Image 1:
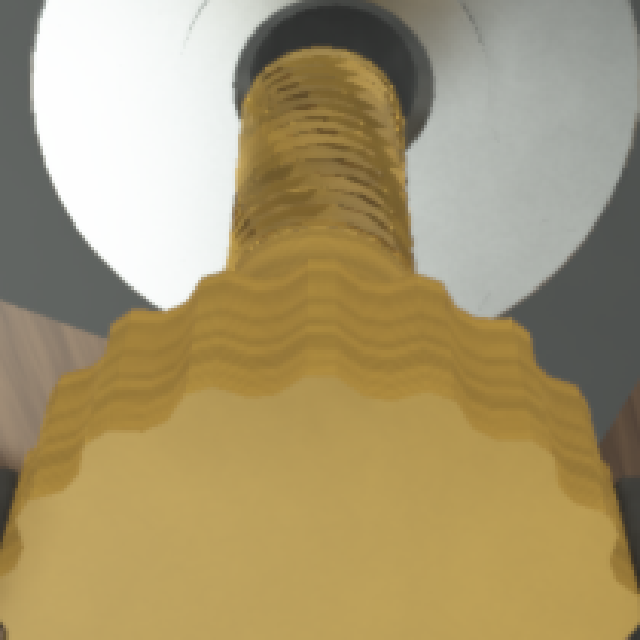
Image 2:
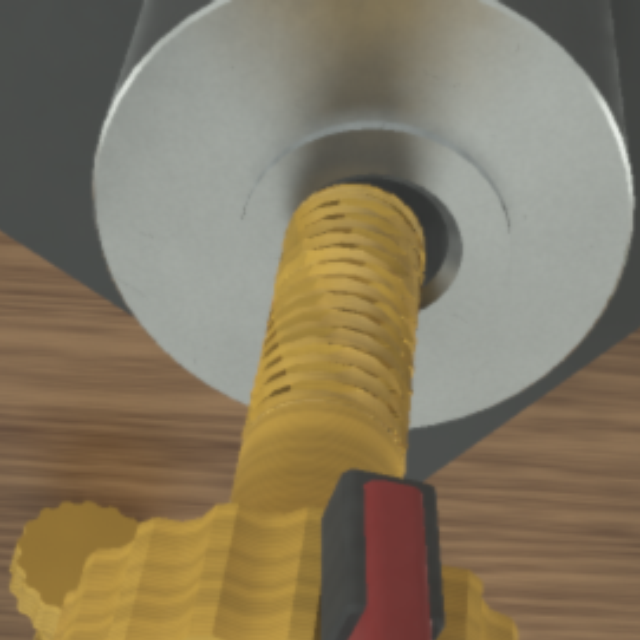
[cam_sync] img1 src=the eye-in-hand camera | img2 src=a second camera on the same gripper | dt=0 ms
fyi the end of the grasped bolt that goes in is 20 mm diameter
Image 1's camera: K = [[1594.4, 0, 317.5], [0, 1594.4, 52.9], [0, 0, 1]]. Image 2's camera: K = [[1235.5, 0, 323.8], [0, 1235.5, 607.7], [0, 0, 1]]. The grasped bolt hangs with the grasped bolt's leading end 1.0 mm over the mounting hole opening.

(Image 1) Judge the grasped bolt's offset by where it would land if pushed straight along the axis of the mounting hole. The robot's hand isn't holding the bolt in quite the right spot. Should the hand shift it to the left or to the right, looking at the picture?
It should shift it to the right.

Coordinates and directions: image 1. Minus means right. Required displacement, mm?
-1.3 mm

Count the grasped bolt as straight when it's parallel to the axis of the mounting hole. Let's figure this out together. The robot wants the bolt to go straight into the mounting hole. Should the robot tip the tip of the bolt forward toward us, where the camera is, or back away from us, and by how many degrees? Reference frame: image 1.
Back away from us, 1.9 degrees.

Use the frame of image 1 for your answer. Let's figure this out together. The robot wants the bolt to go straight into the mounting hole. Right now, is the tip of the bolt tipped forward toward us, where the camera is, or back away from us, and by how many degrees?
Forward toward us, 1.9 degrees.

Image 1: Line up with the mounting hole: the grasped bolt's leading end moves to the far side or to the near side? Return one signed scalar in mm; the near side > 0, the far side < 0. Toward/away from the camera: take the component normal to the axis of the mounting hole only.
3.1

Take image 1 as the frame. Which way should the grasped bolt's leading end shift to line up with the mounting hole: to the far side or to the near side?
near side

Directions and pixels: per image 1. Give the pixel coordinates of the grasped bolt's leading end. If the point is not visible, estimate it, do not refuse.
(322, 116)

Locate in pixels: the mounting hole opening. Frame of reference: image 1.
(333, 90)

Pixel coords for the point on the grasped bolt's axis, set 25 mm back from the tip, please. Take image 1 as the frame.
(320, 220)

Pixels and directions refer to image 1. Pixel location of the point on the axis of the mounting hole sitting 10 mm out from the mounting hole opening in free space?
(333, 124)

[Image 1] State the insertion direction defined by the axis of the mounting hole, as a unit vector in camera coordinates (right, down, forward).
[0.01, -0.38, 0.92]

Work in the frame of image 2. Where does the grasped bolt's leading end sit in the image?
(355, 242)

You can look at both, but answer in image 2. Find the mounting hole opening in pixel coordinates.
(374, 251)

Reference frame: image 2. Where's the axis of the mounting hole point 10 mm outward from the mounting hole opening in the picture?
(370, 297)

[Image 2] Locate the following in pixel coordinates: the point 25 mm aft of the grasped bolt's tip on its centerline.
(337, 361)

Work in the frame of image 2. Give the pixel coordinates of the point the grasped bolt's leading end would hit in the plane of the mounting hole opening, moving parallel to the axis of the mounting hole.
(356, 237)

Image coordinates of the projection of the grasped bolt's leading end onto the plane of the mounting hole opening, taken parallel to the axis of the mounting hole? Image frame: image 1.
(322, 113)

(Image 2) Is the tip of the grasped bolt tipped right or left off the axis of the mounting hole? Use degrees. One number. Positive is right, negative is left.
1.8

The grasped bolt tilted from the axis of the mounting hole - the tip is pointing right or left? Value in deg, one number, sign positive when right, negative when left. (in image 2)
1.8
